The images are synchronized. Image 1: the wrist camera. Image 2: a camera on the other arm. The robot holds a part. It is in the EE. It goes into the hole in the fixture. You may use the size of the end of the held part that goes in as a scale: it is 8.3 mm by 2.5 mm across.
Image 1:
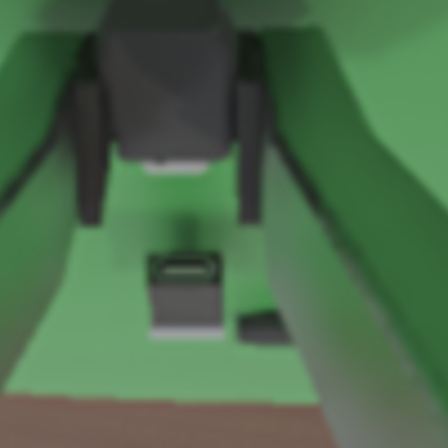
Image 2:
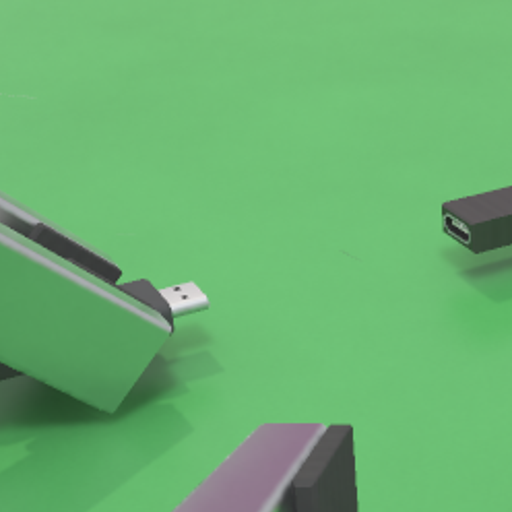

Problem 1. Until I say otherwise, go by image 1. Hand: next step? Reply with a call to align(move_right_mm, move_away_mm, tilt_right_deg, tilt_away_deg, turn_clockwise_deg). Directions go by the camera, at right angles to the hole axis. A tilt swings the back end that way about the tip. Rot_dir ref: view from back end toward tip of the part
align(0.0, 0.0, 0, 0, 0)
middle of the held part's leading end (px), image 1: (176, 162)
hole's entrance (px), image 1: (183, 269)
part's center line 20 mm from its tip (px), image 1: (171, 98)
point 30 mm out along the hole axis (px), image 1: (179, 209)
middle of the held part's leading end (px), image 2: (201, 294)
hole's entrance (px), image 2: (457, 228)
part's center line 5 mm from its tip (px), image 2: (171, 302)
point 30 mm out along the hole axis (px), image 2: (303, 268)
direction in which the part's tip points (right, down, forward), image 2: [0.86, -0.23, 0.45]
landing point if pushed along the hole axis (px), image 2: (457, 228)
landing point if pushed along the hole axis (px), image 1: (183, 269)

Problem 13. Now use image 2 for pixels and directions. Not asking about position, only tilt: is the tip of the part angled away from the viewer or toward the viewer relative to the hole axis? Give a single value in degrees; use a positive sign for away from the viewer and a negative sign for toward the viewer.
0
